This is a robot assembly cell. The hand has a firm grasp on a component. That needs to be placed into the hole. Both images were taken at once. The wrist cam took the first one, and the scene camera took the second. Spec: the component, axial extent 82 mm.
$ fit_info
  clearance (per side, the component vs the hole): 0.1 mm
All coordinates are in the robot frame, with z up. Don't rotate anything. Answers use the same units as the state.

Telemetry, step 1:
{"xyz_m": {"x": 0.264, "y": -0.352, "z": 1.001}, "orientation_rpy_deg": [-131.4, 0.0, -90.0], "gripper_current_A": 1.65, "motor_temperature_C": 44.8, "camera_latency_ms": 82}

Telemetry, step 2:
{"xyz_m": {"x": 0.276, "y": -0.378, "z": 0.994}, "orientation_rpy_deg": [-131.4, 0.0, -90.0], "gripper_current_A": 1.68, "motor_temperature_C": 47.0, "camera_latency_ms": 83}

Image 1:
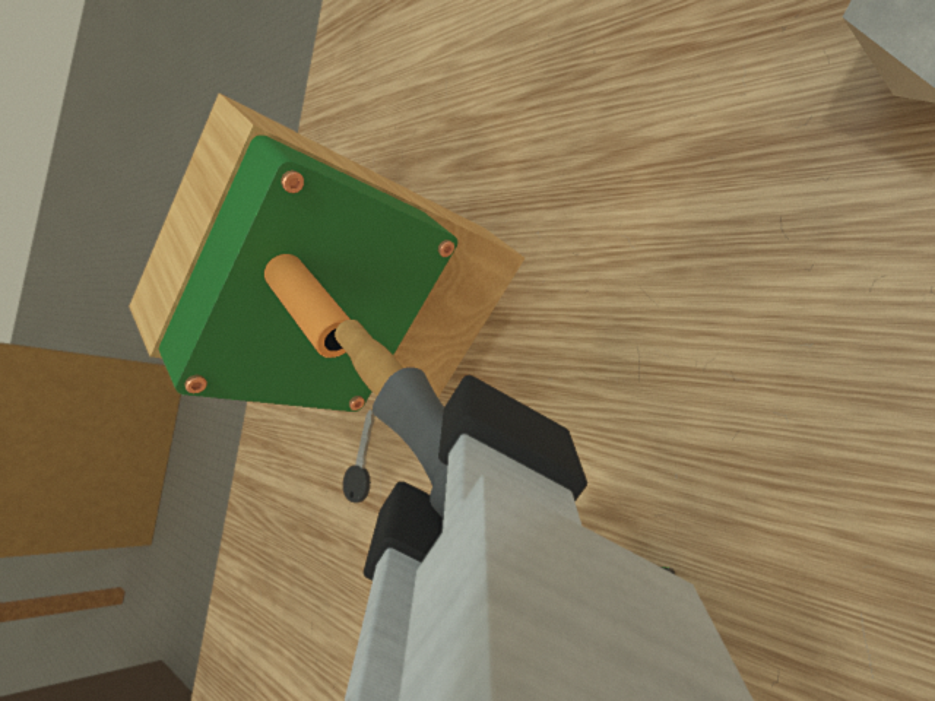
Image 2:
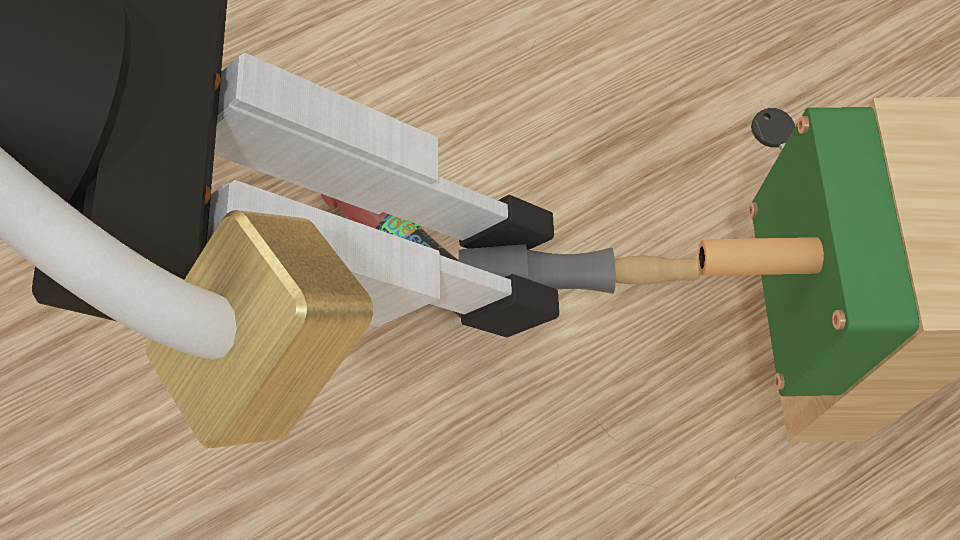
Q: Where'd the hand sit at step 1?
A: {"x": 0.264, "y": -0.352, "z": 1.001}
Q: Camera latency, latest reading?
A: 83 ms
